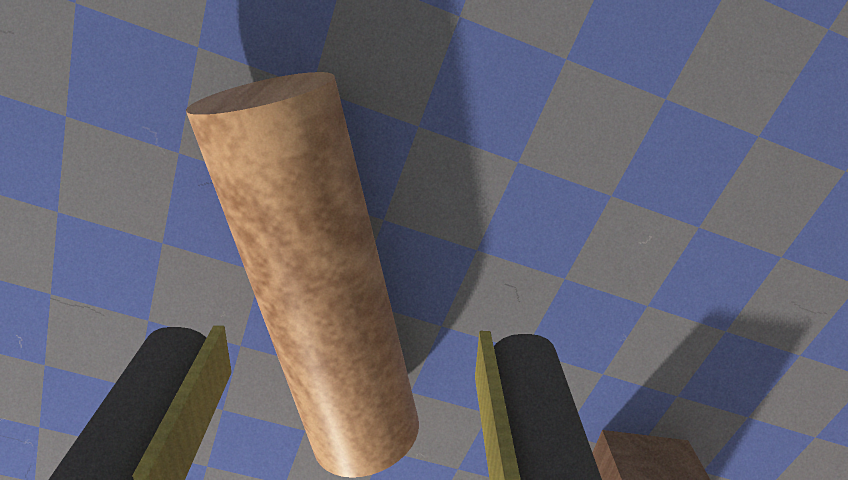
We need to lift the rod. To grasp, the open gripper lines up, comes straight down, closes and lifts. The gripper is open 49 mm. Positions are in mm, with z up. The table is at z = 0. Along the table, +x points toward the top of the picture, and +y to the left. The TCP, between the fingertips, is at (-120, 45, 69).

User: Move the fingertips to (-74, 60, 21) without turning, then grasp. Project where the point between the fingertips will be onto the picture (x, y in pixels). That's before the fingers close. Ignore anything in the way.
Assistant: (300, 67)

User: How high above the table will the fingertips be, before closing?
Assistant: 21 mm

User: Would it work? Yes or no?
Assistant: No
